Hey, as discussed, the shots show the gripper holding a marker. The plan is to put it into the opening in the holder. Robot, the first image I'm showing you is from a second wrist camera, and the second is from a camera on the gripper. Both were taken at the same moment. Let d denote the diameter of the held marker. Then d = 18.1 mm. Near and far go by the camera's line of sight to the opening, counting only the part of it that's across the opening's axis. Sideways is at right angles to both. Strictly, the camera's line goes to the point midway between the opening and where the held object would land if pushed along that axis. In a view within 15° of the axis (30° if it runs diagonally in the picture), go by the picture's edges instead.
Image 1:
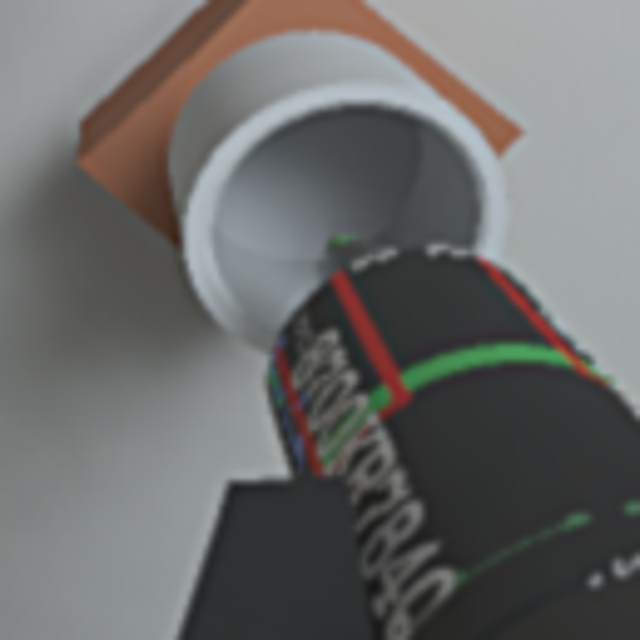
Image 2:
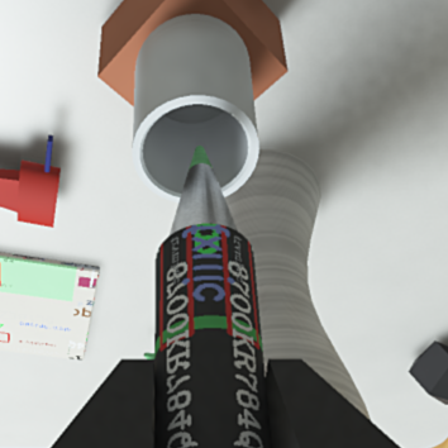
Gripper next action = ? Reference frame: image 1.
It's lined up and straight, so slide it straight in.
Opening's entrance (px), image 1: [348, 228]
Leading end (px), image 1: [338, 244]
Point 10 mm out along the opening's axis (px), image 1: [369, 261]
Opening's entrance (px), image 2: [195, 154]
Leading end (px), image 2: [199, 149]
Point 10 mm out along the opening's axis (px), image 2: [196, 187]
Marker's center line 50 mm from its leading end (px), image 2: [208, 345]
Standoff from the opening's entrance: 0 mm
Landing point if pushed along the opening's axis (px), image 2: [199, 148]
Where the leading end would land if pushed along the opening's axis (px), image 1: [338, 244]
